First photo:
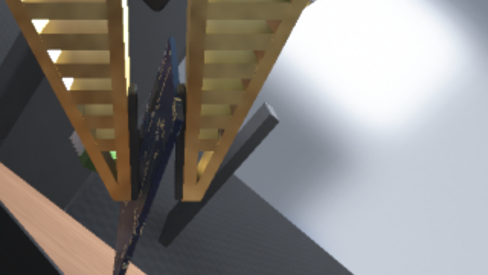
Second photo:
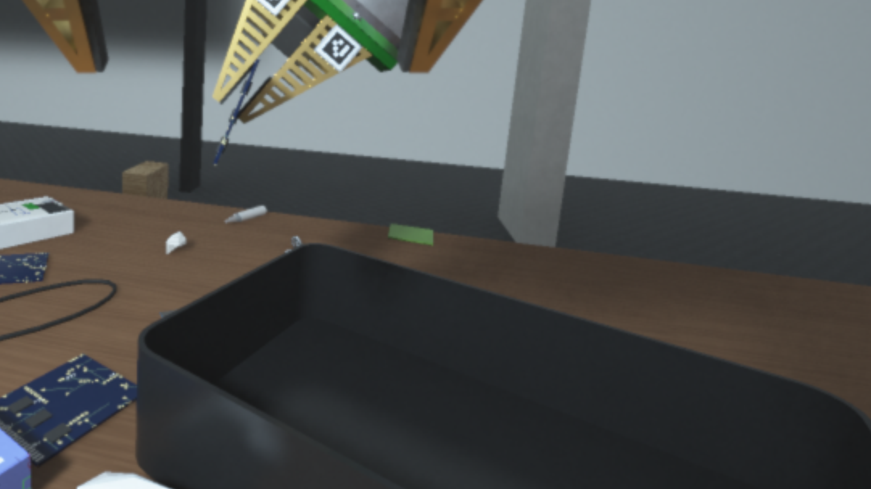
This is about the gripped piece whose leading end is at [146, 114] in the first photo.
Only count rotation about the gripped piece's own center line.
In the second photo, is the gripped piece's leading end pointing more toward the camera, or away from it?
Toward

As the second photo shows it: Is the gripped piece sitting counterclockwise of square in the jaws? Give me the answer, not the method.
Yes

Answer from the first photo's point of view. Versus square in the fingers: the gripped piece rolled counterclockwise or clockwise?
Clockwise

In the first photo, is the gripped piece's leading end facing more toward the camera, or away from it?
Away

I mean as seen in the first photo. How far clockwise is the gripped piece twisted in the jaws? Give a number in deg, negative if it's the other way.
18
